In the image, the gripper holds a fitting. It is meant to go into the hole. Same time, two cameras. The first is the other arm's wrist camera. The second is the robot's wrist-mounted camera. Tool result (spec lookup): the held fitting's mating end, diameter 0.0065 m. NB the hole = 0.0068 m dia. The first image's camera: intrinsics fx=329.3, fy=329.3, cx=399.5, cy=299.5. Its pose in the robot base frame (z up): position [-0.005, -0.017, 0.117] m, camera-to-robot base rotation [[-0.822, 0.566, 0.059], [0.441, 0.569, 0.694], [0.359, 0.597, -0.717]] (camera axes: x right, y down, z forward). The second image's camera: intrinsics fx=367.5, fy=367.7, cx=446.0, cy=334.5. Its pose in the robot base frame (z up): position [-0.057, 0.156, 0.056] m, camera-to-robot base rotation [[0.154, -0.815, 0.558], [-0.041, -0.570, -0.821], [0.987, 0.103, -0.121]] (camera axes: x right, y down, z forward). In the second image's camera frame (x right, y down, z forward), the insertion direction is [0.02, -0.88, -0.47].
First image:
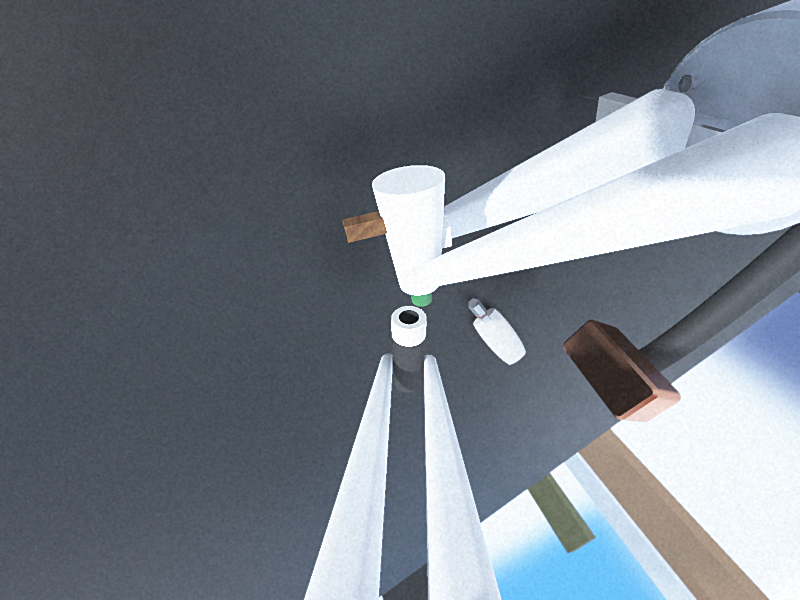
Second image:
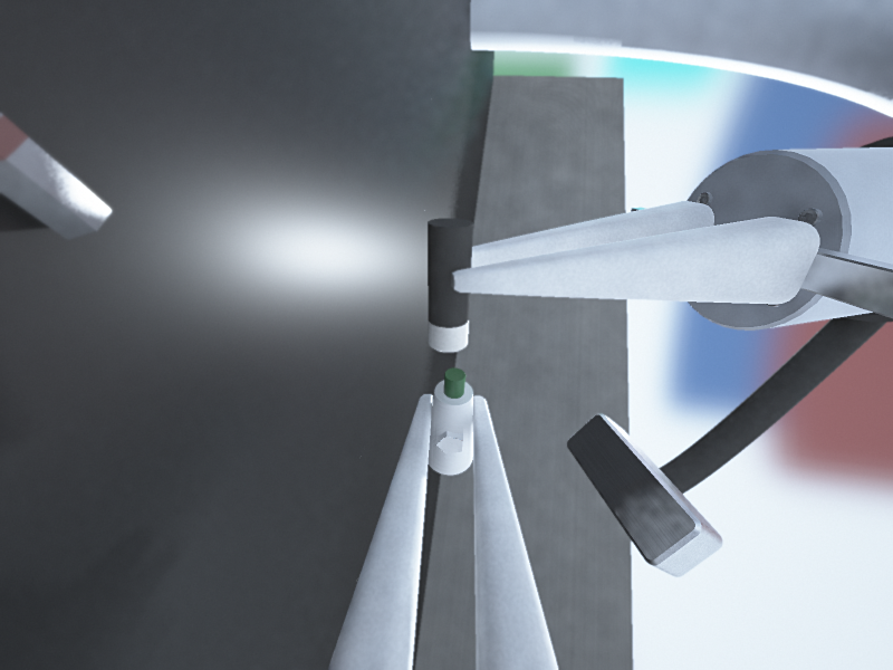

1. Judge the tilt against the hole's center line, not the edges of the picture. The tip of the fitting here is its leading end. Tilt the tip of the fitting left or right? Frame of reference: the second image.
Left
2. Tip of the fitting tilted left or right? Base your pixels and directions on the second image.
Right
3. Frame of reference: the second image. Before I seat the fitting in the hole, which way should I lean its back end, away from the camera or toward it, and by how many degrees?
Toward the camera, by 6.6 degrees.
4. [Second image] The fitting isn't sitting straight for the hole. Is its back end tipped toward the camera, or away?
Away
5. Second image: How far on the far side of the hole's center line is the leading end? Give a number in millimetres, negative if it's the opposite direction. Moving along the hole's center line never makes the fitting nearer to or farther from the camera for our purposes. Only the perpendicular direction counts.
-3.5
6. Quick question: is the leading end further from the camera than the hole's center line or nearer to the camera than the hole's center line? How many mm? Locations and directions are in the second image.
3.5 mm nearer
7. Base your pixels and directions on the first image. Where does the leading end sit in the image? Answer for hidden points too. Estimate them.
(421, 299)
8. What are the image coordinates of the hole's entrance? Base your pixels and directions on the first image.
(408, 316)
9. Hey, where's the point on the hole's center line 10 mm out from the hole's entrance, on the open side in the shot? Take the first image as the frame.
(409, 293)
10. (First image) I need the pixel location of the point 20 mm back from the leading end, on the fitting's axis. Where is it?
(415, 244)
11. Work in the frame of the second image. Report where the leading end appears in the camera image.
(455, 374)
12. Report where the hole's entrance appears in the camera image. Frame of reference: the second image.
(447, 343)
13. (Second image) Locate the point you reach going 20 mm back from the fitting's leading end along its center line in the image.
(451, 419)
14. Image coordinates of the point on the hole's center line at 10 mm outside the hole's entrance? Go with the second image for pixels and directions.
(447, 370)
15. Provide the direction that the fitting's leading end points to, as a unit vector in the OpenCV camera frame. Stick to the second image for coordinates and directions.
[0.04, -0.82, -0.57]
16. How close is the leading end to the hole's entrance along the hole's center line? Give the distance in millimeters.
8.9 mm
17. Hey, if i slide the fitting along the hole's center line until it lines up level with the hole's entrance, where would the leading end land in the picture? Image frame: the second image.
(456, 349)
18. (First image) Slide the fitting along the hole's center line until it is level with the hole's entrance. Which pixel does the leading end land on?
(421, 320)
